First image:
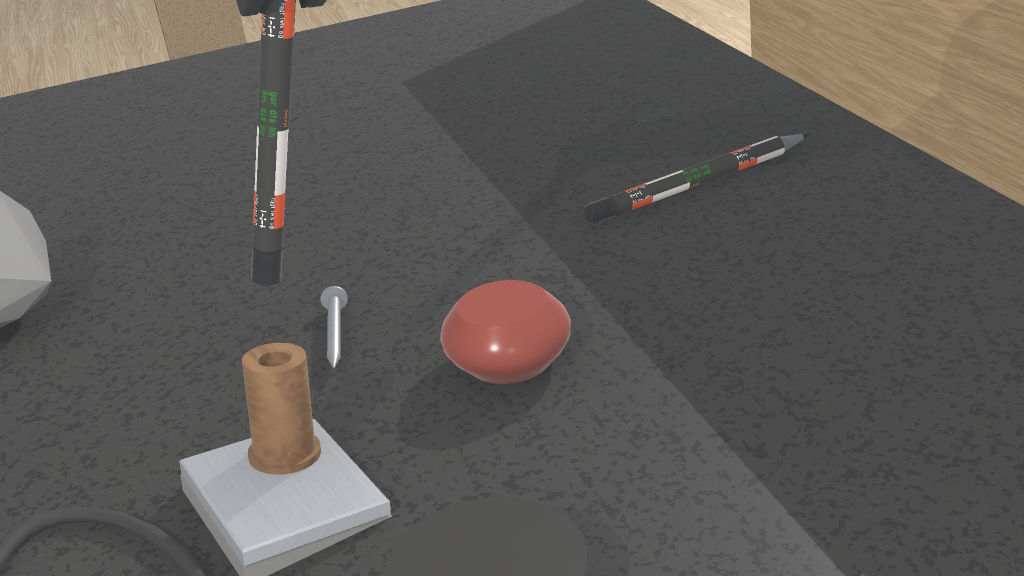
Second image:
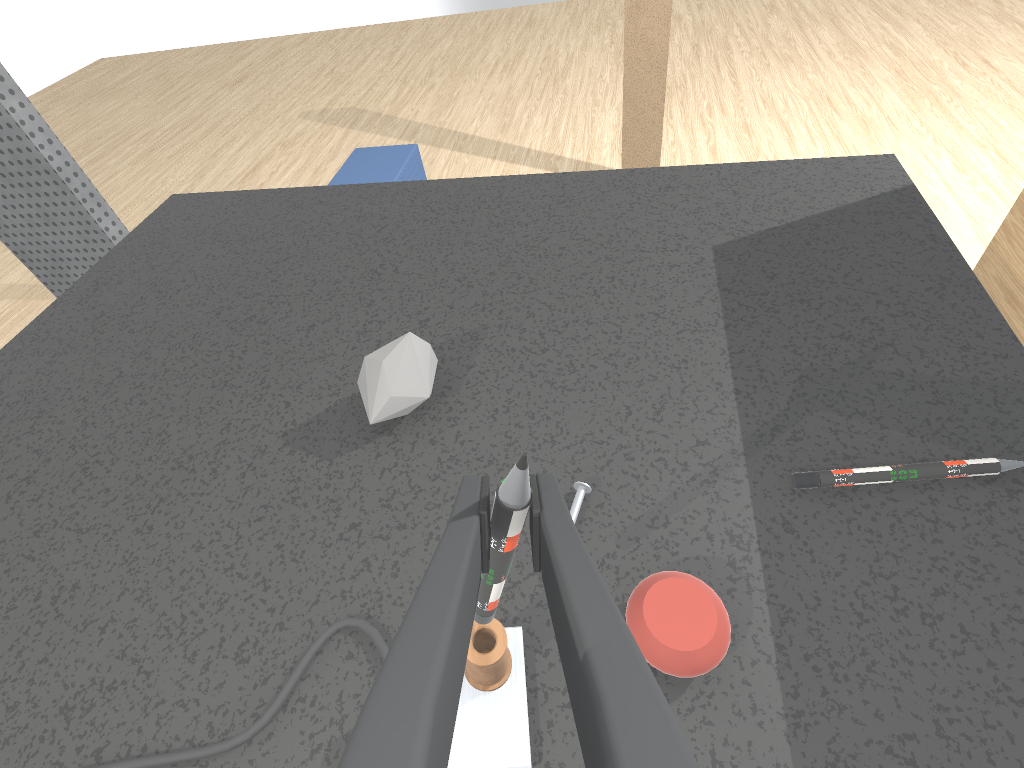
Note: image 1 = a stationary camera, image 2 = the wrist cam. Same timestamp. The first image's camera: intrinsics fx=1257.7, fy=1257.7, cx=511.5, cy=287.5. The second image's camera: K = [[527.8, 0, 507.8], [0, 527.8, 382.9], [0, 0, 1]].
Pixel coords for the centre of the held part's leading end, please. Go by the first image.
(265, 281)

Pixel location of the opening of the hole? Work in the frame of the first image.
(274, 357)

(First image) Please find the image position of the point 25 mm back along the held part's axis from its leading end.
(268, 216)

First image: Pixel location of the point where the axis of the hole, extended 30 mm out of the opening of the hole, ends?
(265, 282)

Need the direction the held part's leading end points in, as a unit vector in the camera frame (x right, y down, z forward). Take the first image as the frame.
[-0.13, 0.89, 0.43]

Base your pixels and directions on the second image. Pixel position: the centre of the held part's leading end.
(483, 612)

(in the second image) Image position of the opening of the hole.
(484, 640)

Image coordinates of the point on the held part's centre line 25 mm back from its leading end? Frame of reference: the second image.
(487, 596)

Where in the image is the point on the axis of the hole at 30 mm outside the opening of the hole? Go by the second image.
(480, 618)

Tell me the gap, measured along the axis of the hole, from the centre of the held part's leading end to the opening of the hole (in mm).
28.8

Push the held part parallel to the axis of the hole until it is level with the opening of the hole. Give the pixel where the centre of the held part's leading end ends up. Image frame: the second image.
(486, 633)

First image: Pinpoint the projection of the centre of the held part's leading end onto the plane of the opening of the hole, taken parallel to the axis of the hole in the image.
(273, 353)

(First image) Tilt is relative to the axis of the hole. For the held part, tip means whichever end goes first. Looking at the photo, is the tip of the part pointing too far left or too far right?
It's pointing too far left.

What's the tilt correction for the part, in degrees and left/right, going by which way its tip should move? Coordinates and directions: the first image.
8° right

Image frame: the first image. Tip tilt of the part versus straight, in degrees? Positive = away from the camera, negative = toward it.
+2°

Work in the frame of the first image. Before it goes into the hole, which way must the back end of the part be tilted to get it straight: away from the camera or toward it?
The back end must be tilted 2° away from the camera.

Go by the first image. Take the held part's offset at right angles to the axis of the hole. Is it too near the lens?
No

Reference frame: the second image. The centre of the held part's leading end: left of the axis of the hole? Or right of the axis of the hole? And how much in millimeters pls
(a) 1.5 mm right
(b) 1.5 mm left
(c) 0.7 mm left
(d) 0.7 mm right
a

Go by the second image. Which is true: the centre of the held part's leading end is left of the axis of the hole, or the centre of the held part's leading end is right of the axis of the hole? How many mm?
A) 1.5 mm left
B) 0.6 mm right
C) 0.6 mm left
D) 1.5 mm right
D
